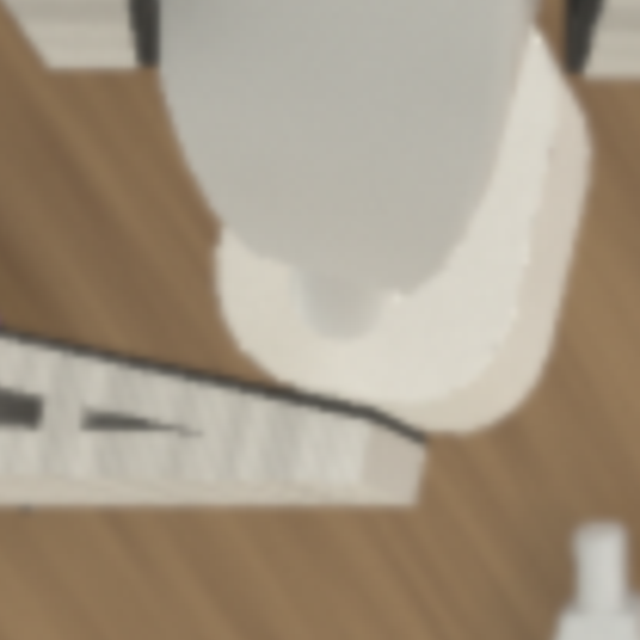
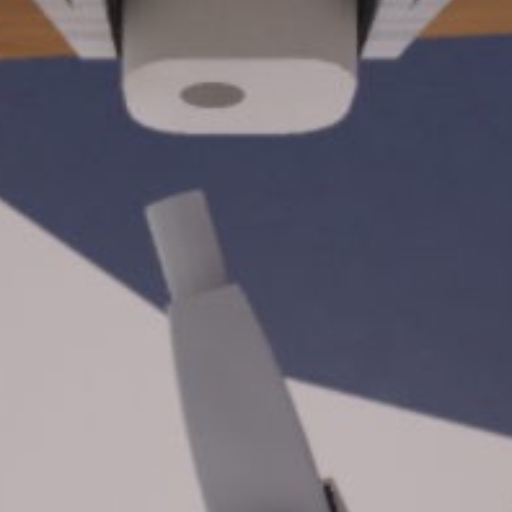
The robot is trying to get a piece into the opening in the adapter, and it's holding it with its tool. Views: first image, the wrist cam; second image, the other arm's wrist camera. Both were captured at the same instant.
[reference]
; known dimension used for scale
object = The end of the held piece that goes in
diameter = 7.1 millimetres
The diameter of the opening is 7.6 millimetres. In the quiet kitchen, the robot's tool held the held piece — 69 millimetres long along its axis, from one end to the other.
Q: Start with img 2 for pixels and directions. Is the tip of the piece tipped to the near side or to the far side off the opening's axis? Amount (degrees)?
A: 11° to the near side
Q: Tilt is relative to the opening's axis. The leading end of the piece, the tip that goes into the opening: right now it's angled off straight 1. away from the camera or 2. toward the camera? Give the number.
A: 2
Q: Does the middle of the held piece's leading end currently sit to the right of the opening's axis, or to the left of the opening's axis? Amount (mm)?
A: 5 mm left
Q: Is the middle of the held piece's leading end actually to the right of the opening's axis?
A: no
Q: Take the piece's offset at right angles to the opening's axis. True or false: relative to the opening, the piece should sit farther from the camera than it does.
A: False
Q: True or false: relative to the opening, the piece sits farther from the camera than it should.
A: True
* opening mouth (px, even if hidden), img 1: (354, 235)
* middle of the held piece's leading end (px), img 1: (343, 288)
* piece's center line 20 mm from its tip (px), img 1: (351, 133)
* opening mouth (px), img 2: (212, 95)
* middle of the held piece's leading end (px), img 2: (173, 199)
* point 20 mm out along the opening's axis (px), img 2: (212, 272)
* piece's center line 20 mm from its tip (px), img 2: (222, 362)
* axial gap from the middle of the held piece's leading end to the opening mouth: 11 mm
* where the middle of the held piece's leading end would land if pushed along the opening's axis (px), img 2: (173, 105)
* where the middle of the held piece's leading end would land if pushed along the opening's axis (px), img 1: (378, 315)
